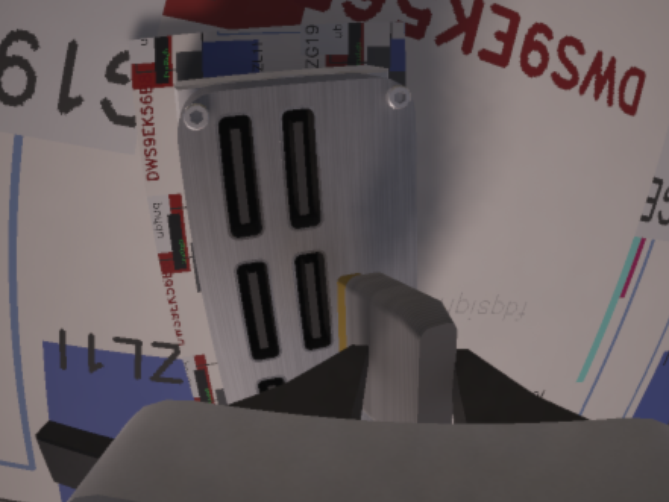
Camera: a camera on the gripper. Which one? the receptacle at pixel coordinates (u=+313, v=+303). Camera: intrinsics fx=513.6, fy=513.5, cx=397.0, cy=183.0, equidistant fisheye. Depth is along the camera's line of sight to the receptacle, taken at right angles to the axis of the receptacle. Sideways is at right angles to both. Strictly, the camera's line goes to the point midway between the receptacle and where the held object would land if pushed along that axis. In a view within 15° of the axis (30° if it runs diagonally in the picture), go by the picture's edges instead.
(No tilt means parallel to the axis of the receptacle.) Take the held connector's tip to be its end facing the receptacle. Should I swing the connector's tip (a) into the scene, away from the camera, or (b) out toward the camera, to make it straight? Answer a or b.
b
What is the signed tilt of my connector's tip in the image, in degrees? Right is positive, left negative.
-14°
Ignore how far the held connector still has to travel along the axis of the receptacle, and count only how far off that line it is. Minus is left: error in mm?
5.9 mm
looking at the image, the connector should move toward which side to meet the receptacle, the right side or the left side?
the left side
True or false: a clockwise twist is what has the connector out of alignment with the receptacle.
True
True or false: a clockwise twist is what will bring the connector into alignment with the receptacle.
False
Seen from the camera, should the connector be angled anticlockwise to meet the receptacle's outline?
Yes
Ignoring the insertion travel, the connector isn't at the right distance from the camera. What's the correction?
Bring it closer to the camera.
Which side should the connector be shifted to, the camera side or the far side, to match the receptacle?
The camera side, 5.2 mm.
